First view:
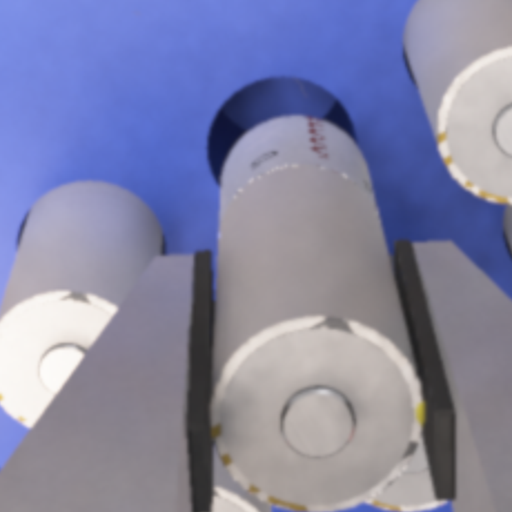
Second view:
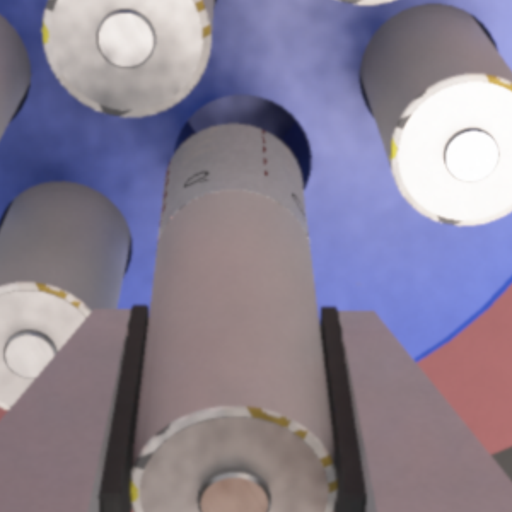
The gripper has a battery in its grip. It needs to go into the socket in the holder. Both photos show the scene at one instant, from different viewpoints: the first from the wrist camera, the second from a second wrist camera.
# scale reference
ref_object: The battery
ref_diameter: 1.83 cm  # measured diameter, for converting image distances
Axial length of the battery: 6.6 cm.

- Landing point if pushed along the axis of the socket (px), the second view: (233, 157)
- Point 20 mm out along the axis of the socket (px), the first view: (286, 205)
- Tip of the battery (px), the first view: (295, 186)
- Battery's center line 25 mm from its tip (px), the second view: (233, 277)

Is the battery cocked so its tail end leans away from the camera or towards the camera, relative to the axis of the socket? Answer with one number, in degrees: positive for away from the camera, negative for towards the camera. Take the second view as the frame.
4

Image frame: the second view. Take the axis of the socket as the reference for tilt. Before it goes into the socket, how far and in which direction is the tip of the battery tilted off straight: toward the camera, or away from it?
4° toward the camera
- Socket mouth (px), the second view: (242, 161)

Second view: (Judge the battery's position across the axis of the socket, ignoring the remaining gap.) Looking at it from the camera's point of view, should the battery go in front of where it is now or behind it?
behind

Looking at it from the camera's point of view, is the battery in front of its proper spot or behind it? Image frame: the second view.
front
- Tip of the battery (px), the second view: (233, 187)
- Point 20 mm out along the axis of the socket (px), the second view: (243, 214)

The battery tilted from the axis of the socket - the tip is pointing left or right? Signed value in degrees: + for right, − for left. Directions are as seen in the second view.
0
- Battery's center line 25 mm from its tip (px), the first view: (302, 256)
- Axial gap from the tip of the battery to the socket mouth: 12 mm
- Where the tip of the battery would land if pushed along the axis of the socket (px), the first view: (292, 152)
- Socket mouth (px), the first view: (282, 148)

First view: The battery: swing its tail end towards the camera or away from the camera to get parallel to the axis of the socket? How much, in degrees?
4° away

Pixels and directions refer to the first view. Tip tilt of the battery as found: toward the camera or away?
As found, the tip is tilted 4° away from the camera.

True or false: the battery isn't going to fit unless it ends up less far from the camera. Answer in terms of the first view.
True
